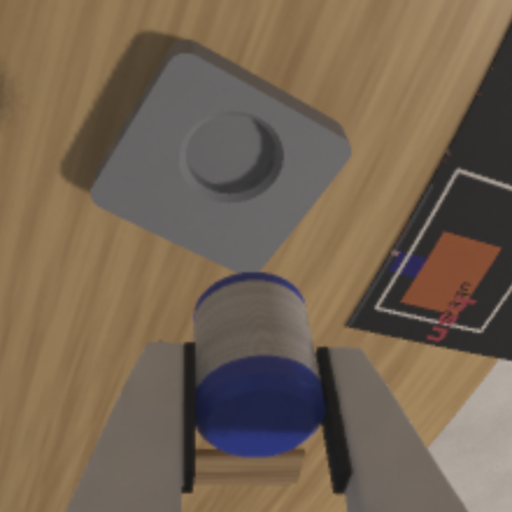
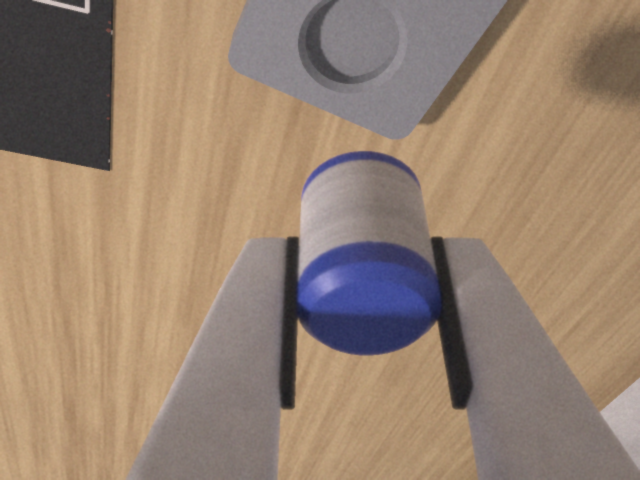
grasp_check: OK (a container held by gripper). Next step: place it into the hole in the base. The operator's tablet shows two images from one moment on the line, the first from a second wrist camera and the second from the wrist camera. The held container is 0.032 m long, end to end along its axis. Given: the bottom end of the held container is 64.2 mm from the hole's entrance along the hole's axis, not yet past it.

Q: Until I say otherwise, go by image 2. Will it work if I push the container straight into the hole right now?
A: Yes. It's lined up and straight, so slide it straight in.
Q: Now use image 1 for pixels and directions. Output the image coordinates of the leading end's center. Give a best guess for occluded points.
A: (249, 309)
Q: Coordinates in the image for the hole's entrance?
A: (231, 158)
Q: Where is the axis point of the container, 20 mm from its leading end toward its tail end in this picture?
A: (256, 377)
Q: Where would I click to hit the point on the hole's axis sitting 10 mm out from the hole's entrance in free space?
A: (233, 176)
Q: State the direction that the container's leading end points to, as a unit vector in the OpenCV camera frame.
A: [0.02, -0.46, 0.89]
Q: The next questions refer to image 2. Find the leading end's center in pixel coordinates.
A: (360, 193)
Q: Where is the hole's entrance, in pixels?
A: (352, 45)
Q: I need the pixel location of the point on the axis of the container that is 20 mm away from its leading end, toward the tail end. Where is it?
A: (365, 266)
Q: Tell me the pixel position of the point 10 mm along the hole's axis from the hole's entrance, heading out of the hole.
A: (354, 62)
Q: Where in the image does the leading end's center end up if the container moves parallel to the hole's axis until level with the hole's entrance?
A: (349, 43)
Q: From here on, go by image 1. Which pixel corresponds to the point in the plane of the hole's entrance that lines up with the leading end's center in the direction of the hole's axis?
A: (234, 160)
